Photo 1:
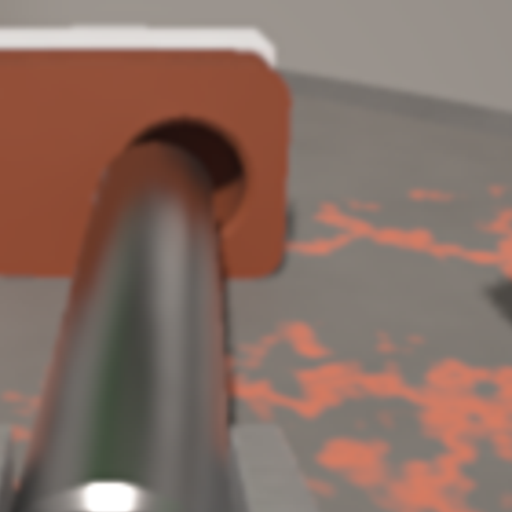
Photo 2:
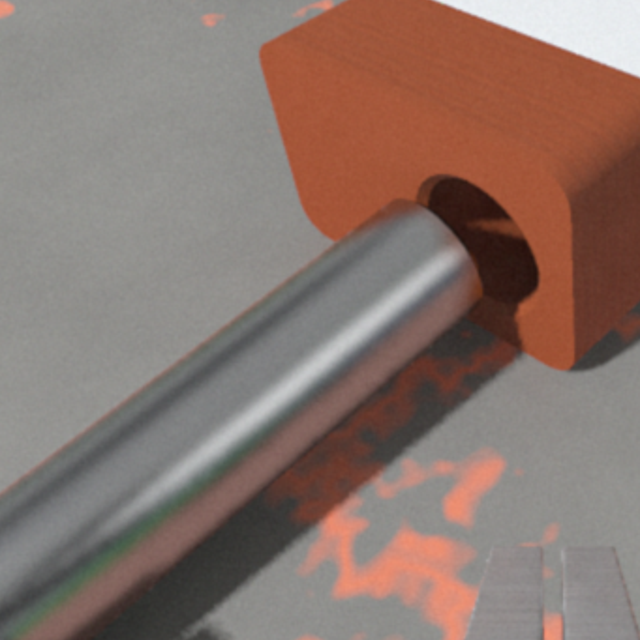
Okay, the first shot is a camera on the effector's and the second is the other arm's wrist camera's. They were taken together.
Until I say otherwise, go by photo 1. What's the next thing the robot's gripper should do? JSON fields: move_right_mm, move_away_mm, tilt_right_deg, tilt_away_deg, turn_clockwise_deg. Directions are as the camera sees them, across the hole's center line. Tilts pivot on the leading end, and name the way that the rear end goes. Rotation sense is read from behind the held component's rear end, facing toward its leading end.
{"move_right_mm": 7.9, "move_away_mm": -1.3, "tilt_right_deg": 3, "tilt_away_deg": -4, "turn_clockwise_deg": 0}
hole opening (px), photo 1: (184, 185)
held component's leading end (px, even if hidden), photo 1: (155, 196)
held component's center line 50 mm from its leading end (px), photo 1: (146, 287)
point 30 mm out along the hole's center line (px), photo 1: (189, 223)
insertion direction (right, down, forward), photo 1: [0.04, -0.33, 0.94]
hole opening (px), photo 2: (476, 247)
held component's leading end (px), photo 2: (439, 250)
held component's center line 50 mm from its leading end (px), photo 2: (264, 391)
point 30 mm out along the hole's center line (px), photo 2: (379, 324)
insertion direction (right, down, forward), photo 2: [0.63, -0.57, 0.52]
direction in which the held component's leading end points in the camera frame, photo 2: [0.66, -0.61, 0.44]
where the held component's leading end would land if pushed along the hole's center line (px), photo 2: (451, 240)
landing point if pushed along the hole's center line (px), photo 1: (155, 191)
